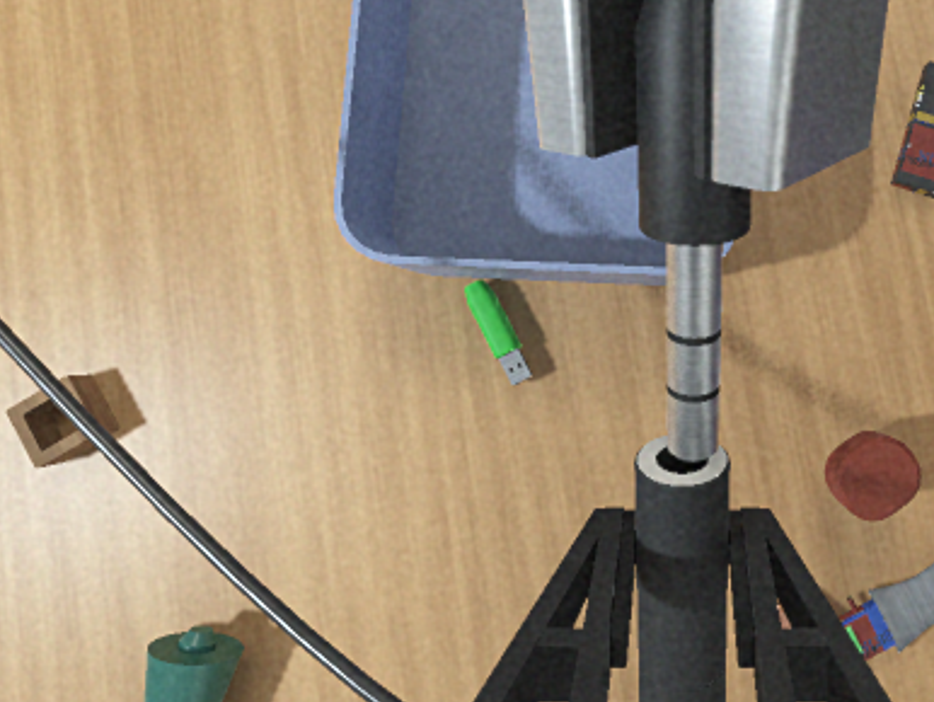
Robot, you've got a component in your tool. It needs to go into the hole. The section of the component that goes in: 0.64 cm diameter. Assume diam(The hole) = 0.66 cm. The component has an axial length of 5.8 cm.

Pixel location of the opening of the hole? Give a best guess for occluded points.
(682, 458)
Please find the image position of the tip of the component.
(693, 450)
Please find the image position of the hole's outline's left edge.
(655, 458)
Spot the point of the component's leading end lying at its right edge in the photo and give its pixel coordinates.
(711, 450)
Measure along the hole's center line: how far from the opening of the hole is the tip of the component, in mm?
1.8 mm
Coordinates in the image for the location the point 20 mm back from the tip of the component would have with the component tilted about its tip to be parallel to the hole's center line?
(693, 301)
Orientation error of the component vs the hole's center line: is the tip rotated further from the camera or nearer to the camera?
further
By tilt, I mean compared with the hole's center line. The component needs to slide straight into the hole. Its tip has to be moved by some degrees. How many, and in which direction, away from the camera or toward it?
3.2 degrees, toward the camera.
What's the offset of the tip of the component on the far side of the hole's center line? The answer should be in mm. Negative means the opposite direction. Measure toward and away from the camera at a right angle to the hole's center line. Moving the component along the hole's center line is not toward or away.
-1.0
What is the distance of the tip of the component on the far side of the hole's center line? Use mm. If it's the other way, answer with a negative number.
-1.0
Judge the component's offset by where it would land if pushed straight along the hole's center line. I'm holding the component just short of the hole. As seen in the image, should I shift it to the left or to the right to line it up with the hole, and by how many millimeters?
To the left, 1.3 mm
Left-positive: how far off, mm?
-1.3 mm
